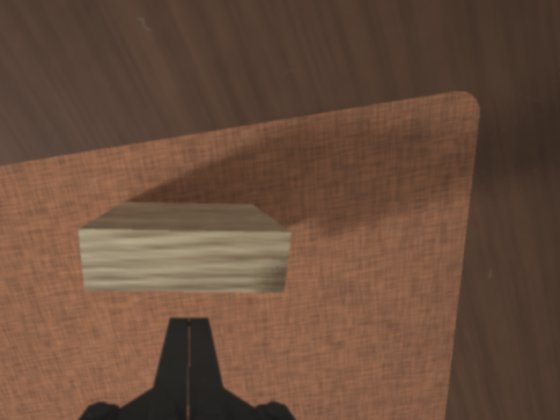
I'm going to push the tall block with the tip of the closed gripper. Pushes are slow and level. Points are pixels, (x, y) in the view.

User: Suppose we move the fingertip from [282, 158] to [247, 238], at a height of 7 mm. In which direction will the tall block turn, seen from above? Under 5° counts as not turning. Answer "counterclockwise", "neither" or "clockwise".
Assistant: clockwise
